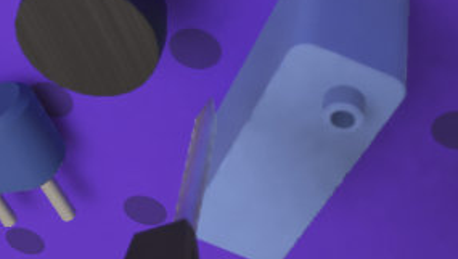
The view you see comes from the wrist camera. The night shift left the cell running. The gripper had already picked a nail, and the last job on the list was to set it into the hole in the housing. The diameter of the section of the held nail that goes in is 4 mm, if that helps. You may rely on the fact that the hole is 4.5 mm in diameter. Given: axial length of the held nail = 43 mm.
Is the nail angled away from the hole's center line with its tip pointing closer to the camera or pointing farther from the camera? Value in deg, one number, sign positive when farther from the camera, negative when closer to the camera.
-2
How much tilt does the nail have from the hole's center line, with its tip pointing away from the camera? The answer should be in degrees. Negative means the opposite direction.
-2
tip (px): (211, 98)
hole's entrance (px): (342, 119)
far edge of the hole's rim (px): (340, 128)
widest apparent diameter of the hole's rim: 26 px
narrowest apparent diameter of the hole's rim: 18 px
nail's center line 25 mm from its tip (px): (188, 207)
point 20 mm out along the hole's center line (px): (333, 205)
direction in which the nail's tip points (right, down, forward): [0.19, -0.65, 0.74]
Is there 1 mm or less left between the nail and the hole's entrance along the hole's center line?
yes
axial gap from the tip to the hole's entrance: 0 mm
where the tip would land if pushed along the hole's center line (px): (211, 97)
